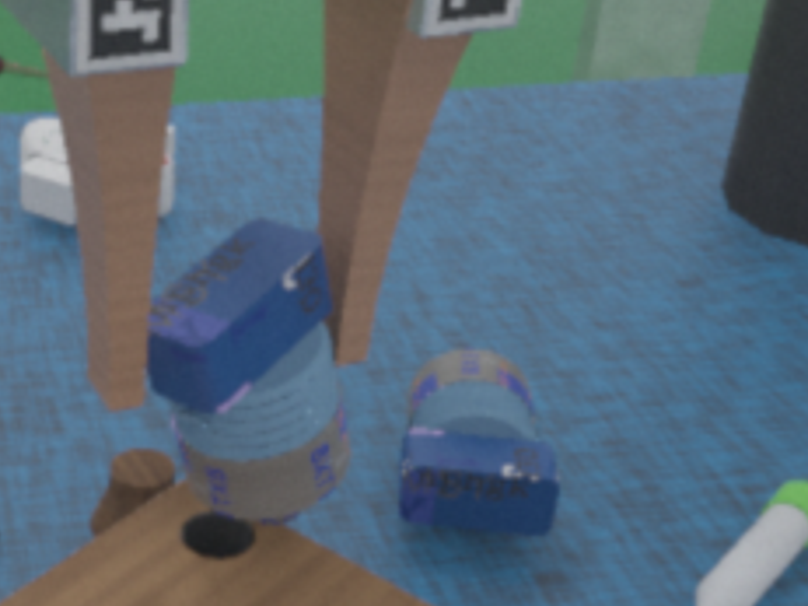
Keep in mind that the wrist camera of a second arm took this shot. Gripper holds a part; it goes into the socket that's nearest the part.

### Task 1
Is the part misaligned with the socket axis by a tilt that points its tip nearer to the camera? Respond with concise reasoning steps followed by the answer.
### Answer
If it were straight, the part would be seen about 52° from end-on
It's seen about 47° from end-on
Its tail end leans 52 - 47 = 5° nearer to the camera, so its tip points further from the camera
So: no
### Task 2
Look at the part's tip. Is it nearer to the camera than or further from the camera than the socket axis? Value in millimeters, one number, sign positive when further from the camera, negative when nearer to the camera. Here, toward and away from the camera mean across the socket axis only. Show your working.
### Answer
Tip at [277, 506], socket at [217, 534]
Gap along the axis ≈ 3.4 mm
Pushed straight in, it lands at [276, 520]
Its miss has a component of 19.3 px further from the camera
Scale that way ≈ 3.4 px/mm
Offset = 19.3 / 3.4 = 5.7 mm
So: 5.7
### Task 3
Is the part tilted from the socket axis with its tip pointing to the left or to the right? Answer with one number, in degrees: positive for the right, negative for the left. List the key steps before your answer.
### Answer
Tip at [277, 506]
50 mm back along its center line: [231, 290]
If it were straight, that would be at [297, 272]
The difference has a component of 64.7 px to the left
At about 5.93 px/mm, that's 64.7 / 5.93 = 10.9 mm
Its tail end leans asin(10.9 / 50) = 13° that way, so its tip points to the right
So: 13
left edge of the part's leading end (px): [250, 508]
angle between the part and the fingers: 15°
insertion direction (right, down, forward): [-0.02, 0.87, 0.50]
